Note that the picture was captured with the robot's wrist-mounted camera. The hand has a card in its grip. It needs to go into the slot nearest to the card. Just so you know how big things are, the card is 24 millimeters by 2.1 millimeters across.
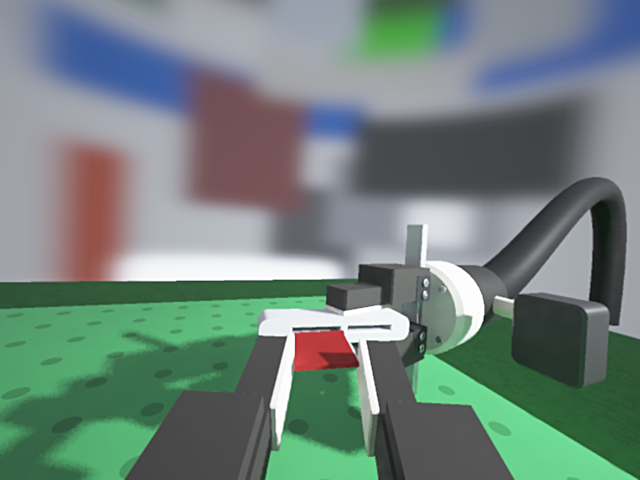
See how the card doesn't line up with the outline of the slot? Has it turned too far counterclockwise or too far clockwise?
counterclockwise
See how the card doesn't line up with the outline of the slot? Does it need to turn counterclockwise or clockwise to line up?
clockwise
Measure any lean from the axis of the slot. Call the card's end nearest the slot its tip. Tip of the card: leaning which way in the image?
Right
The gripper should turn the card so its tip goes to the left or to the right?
So the tip goes to the left.
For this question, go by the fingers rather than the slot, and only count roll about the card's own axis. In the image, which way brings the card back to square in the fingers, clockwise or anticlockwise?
clockwise
